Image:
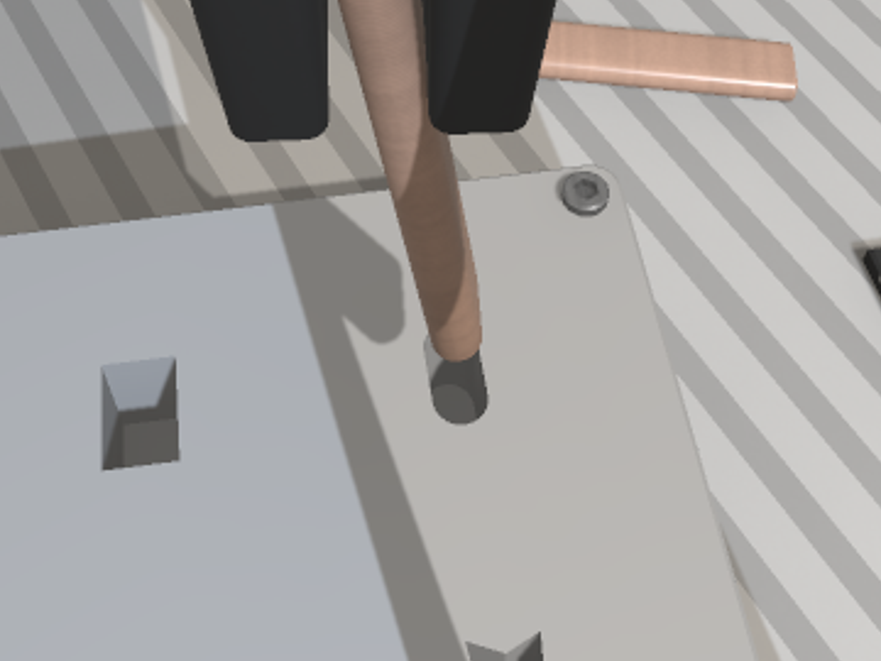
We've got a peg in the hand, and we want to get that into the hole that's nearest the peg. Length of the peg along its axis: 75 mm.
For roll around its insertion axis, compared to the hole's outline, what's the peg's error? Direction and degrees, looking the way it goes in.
Clockwise 6°

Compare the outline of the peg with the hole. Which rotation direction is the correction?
Counterclockwise

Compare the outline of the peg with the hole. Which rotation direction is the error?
Clockwise

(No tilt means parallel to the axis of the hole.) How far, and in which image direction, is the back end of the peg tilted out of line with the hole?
7° to the left

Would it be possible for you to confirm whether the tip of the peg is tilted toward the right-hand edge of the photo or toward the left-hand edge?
It is tilted toward the right-hand edge.

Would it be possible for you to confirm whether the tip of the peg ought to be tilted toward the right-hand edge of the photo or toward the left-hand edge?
It ought to be tilted toward the left-hand edge.

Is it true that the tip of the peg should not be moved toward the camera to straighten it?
No

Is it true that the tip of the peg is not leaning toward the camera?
Yes

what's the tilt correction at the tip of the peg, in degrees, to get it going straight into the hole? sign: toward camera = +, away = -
+2°

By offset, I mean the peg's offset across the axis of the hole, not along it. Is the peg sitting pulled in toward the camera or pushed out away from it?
Pulled in toward the camera, 0.9 mm.
